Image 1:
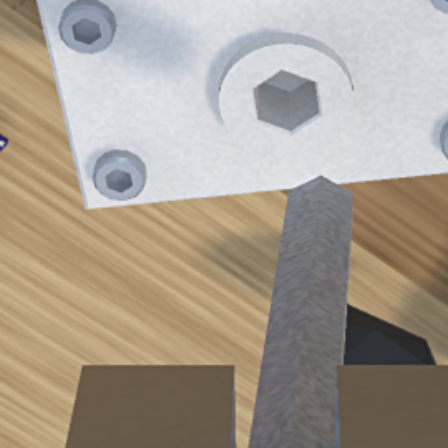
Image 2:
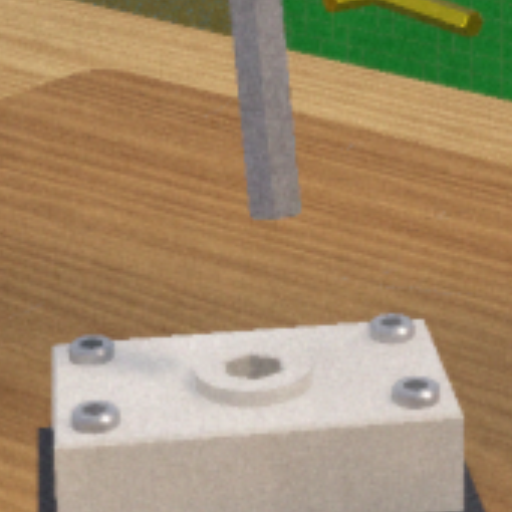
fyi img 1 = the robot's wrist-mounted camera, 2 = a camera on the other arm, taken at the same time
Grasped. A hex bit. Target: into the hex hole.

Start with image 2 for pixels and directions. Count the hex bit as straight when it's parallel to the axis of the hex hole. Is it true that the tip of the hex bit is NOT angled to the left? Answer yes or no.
yes

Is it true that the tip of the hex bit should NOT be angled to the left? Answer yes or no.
no

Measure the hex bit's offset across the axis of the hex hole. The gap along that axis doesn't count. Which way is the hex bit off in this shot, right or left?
It's off to the right.

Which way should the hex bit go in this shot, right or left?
It should go left.

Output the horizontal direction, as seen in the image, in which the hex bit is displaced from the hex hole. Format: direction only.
right

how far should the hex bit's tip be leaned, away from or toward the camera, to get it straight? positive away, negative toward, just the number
+9.8°

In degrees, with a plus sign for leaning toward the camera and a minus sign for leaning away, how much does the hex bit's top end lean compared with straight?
-9.8°
